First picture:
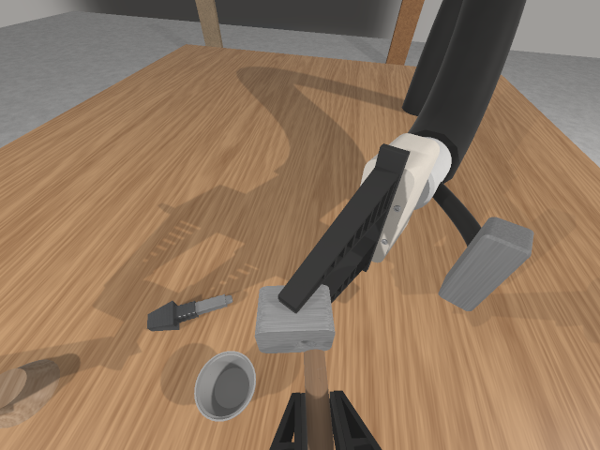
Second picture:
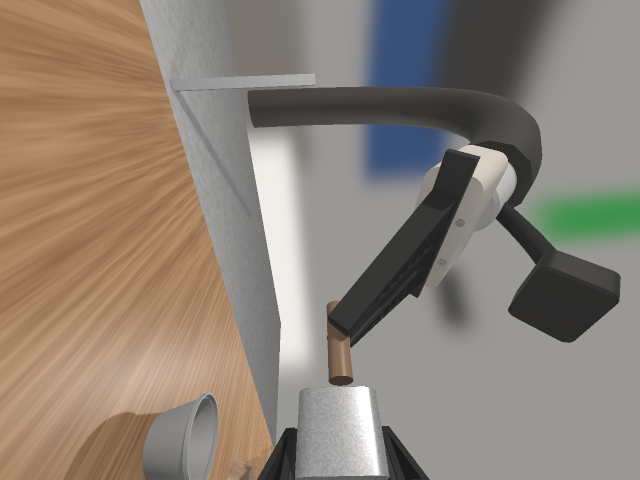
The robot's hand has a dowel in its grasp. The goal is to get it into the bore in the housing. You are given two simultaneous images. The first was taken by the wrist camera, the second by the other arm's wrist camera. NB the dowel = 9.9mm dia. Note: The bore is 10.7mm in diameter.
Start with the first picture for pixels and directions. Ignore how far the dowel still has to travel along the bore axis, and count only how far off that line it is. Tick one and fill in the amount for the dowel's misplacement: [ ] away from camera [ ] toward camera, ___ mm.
Toward camera, 4.9 mm
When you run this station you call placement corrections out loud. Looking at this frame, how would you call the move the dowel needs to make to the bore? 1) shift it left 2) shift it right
1
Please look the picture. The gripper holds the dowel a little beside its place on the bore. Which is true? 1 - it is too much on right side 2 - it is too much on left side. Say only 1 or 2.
1
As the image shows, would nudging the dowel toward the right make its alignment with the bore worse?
Yes
